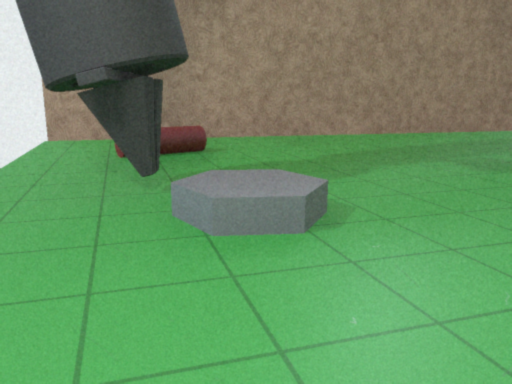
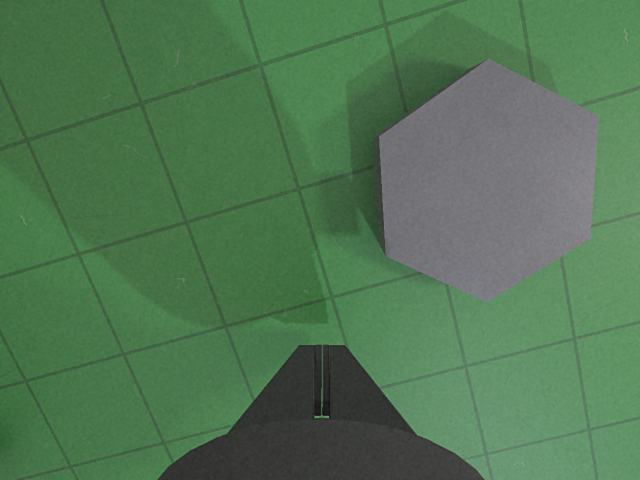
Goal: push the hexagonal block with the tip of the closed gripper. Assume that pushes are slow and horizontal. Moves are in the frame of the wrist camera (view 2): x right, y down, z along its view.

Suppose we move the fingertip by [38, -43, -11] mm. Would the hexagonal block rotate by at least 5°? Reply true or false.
false

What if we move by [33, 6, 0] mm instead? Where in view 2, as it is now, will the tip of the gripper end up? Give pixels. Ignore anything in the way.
[410, 367]

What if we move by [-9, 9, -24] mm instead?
[292, 401]

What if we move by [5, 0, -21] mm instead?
[337, 368]

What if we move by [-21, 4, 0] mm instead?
[265, 363]

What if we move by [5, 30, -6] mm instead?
[336, 438]

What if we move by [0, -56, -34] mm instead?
[322, 190]
